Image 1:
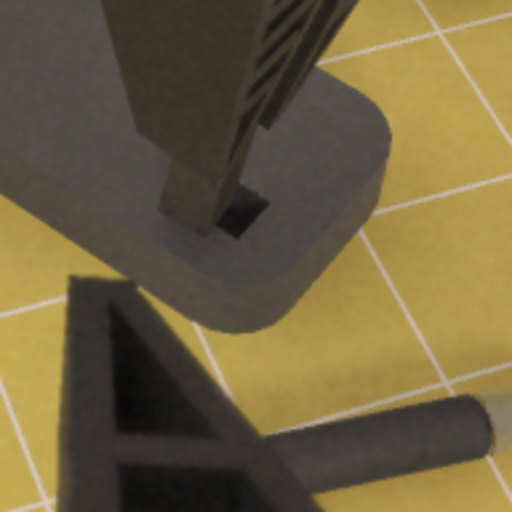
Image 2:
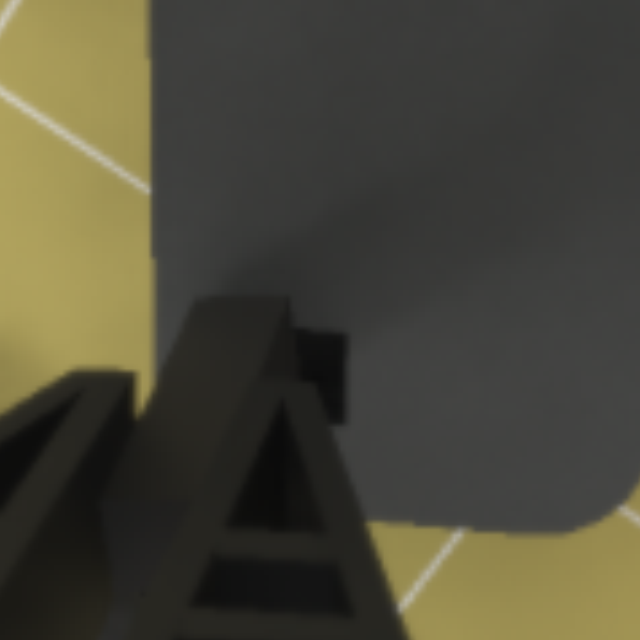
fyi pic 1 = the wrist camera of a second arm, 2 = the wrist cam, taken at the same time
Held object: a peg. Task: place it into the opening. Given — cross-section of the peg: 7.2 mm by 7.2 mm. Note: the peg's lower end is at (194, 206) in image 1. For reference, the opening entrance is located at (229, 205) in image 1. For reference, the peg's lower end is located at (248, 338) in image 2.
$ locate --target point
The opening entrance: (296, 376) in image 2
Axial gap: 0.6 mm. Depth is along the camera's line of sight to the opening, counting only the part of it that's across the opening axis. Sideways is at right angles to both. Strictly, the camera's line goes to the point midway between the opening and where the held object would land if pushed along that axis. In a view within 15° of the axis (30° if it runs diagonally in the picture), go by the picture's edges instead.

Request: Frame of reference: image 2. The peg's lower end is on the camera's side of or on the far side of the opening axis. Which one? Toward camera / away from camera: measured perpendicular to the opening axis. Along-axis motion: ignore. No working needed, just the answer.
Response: camera's side
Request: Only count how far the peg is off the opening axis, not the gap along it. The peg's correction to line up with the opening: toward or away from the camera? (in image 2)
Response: Away
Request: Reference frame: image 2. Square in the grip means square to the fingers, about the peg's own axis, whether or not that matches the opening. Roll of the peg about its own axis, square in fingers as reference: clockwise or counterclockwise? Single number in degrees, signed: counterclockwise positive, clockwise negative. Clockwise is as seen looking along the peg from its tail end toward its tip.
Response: 6
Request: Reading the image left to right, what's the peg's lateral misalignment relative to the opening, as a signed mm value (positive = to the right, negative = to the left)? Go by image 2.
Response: -5 mm
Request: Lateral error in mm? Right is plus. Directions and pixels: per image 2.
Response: -5 mm
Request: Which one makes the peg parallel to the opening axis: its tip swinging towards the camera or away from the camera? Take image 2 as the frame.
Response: away
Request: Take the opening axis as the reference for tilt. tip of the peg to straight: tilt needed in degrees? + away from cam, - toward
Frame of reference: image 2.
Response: +3°
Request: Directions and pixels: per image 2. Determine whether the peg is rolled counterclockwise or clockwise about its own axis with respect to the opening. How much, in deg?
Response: counterclockwise, 6 deg
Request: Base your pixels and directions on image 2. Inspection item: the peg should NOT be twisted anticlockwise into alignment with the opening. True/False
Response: True
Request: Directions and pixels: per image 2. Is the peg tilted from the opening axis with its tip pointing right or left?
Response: left
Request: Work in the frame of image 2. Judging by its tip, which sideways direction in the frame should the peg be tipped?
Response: Right
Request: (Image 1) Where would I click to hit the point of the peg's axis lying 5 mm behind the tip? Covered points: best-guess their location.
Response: (201, 183)
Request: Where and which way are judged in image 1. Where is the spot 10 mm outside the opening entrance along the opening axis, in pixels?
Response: (237, 156)
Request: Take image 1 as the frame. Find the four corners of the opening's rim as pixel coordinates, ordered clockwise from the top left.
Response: (222, 172), (270, 202), (237, 238), (188, 207)
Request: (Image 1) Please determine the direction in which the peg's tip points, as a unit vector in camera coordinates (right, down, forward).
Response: [-0.11, 0.70, 0.70]
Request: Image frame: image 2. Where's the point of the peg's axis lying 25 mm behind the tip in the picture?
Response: (167, 536)
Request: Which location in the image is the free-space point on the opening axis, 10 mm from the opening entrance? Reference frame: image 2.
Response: (263, 438)
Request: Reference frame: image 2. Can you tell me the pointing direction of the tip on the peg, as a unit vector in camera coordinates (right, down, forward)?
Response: [0.04, -0.36, 0.93]
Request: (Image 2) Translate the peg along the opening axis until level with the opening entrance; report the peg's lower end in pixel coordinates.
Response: (250, 334)
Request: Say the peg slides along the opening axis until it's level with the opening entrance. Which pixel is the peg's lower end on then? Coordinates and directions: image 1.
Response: (194, 209)
